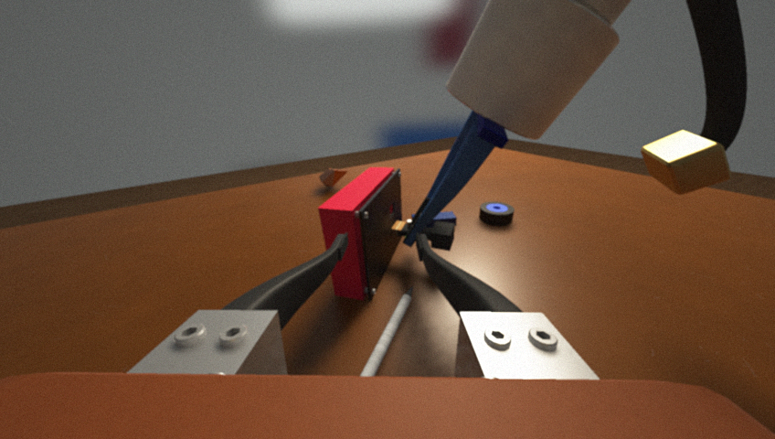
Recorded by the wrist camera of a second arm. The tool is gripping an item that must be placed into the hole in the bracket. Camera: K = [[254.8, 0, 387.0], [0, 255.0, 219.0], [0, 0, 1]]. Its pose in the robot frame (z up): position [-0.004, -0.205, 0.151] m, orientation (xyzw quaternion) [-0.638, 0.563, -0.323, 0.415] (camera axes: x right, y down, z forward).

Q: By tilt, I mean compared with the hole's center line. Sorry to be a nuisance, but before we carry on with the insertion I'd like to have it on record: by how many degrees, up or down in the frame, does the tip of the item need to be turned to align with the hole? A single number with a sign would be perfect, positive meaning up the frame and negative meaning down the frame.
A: -3°

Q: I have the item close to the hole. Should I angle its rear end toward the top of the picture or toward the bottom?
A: Top

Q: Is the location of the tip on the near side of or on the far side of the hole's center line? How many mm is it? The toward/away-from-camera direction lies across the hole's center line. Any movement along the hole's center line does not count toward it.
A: Hard to tell from this view: somewhere between 1.0 mm to the near side and 14.0 mm to the far side. I'd look again from closer, or from another side.

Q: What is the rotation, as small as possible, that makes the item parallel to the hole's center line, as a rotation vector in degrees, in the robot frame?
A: [0, 0, 7]

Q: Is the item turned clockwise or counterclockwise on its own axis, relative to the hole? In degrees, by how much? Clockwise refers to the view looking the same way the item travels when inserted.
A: Hard to tell from this view: probably between 19° clockwise and 13° counterclockwise. I'd look again from closer, or from another side.

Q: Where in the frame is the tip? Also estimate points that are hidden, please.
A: (394, 228)

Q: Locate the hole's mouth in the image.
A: (392, 209)

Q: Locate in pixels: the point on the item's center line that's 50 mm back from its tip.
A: (444, 236)

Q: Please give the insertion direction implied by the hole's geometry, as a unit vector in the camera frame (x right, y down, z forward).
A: [-0.96, -0.08, 0.28]

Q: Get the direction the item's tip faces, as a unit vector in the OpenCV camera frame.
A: [-0.92, -0.13, 0.38]

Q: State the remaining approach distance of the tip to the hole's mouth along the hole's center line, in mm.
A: 1.0 mm

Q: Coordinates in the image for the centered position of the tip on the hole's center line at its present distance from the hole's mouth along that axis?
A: (393, 209)

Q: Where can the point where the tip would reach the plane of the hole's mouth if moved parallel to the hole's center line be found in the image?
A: (393, 228)

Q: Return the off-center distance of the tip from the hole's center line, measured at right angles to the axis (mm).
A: 20.3 mm
